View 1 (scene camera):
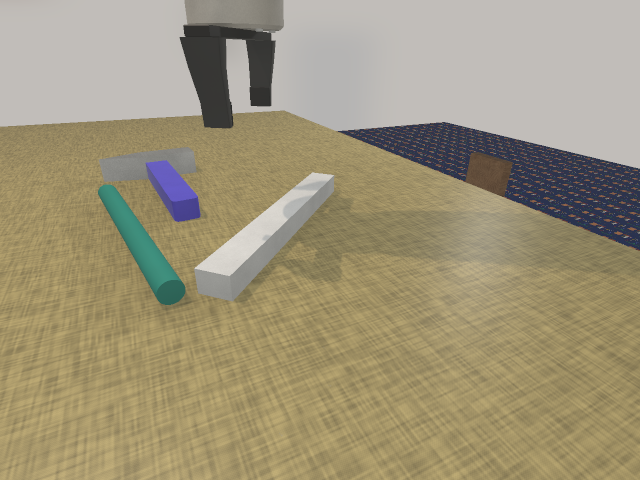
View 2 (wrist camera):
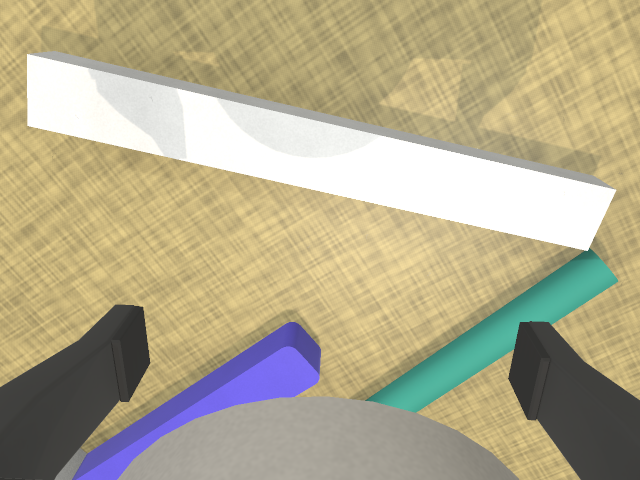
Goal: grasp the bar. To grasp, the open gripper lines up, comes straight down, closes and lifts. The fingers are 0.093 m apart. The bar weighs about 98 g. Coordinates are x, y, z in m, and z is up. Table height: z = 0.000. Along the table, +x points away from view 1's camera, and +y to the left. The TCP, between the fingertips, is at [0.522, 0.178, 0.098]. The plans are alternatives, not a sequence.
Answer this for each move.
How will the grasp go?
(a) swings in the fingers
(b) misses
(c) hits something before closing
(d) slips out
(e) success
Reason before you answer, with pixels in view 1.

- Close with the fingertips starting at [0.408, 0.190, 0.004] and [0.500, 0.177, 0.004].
Open fingertips: [202, 302] and [248, 236]
Their height above the table: 0.004 m
Way in: a finger hits the bar at [254, 219].
Answer: c

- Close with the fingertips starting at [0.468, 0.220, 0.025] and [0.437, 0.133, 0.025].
Open fingertips: [179, 229] and [296, 251]
Their height above the table: 0.025 m
Way in: clear.
Between the pads: nothing. They close 0.006 m short of it.
Answer: b

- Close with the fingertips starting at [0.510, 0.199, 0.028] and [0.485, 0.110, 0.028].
Open fingertips: [221, 204] and [329, 217]
Their height above the table: 0.028 m
Way in: clear.
Between the pads: nothing. They close 0.009 m short of it.
Answer: b

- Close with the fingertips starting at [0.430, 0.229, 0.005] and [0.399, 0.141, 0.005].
Open fingertips: [153, 281] and [279, 311]
Their height above the table: 0.005 m
Way in: a finger hits the plastic rod at [155, 260].
Answer: c
